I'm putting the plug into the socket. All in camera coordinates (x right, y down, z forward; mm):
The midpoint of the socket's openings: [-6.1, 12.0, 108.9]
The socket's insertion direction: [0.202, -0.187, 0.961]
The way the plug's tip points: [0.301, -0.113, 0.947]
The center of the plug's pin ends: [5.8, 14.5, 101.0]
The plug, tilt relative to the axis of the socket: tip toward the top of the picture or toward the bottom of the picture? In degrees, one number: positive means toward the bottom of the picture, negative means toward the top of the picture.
4
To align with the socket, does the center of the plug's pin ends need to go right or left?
Left
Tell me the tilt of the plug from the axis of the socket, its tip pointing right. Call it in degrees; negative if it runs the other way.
6
